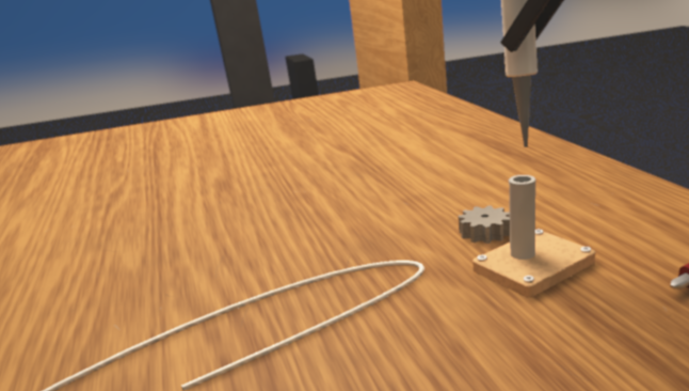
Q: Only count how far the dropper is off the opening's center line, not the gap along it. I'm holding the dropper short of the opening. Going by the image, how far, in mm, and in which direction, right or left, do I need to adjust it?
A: 2.4 mm, left

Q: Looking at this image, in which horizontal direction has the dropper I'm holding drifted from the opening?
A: To the right.

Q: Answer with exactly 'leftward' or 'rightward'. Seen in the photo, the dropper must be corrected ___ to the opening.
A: leftward

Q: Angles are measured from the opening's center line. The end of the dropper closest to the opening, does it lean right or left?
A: It leans right.

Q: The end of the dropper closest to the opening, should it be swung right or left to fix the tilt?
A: It should be swung left.

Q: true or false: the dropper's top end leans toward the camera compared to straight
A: false

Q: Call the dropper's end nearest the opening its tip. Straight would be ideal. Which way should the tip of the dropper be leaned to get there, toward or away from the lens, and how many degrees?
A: Away from the lens, 7.3°

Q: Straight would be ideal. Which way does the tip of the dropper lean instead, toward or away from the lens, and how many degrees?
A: Toward the lens, 7.3°
